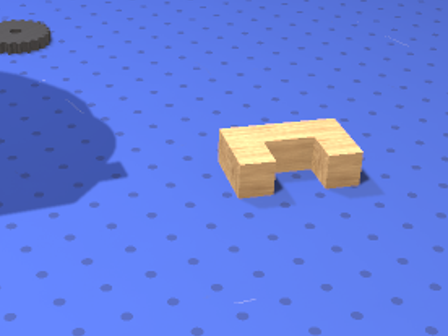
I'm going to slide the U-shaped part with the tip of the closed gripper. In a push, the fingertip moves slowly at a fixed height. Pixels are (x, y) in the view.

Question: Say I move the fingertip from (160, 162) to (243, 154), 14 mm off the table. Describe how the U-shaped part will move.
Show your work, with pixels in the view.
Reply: In the view, it goes mostly right.
The center of mass is at (286, 154). Projected to the push's height, it's at (287, 149).
The push's line passes through the center of mass.
Pushing right, through the center of mass, slides it with almost no turn.
Answer: It slides along with almost no turn.
